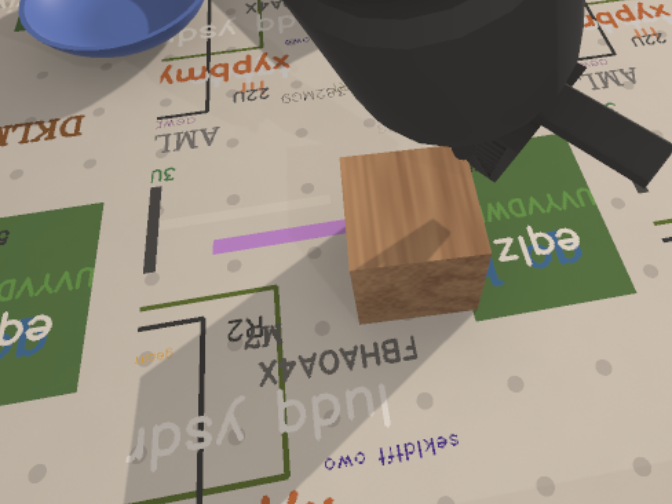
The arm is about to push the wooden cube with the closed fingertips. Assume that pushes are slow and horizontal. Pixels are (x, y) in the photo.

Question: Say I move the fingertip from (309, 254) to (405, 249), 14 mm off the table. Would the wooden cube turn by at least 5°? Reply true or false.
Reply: false
